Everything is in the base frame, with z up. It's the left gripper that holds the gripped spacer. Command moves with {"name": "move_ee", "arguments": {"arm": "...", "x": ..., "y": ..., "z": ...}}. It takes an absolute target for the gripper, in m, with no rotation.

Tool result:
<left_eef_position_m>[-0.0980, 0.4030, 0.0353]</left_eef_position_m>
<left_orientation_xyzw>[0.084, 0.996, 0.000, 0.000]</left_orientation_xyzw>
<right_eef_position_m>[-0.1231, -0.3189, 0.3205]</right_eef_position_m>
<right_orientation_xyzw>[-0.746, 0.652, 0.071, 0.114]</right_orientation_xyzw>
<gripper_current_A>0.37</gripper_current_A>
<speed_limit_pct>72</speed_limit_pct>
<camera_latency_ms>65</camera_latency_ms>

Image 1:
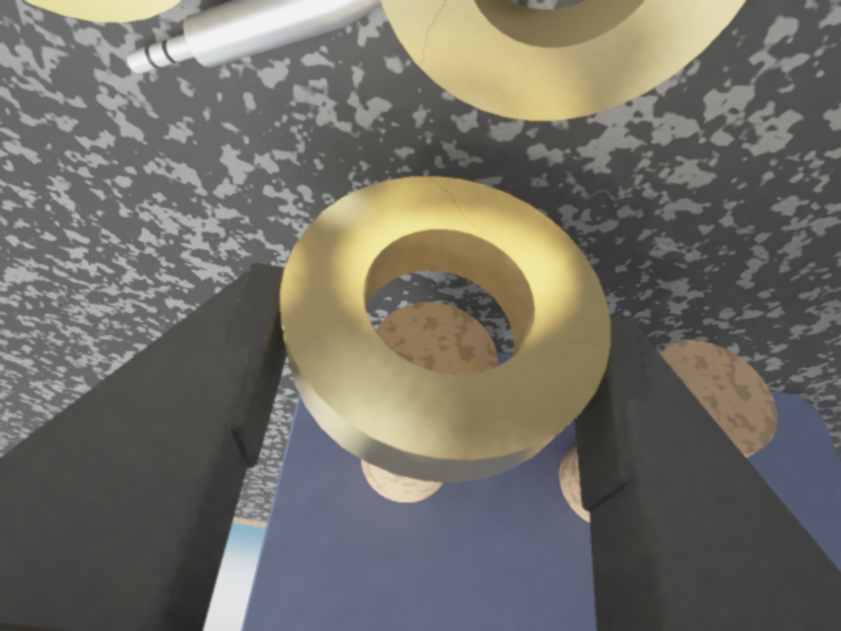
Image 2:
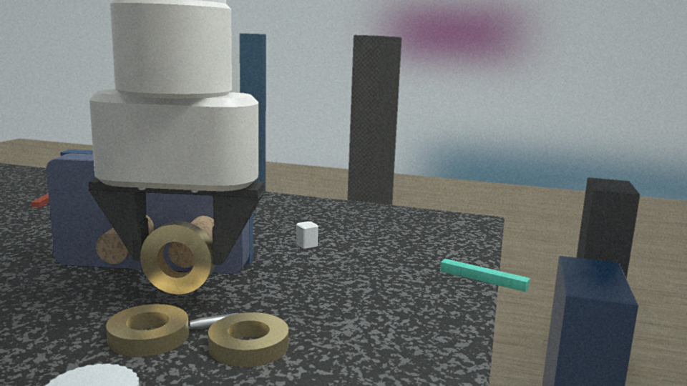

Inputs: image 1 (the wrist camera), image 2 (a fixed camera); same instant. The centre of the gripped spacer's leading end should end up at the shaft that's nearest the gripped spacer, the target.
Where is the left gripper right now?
[-0.0980, 0.4030, 0.0353]

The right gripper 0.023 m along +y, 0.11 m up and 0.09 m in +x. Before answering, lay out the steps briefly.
Now at [-0.1231, -0.3189, 0.3205]
Move by [0.0900, 0.0230, 0.1100]
x: -0.1231 + 0.0900 = -0.0331
y: -0.3189 + 0.0230 = -0.2959
z: 0.3205 + 0.1100 = 0.4305
Final answer: {"name": "move_ee", "arguments": {"arm": "right", "x": -0.0331, "y": -0.2959, "z": 0.4305}}
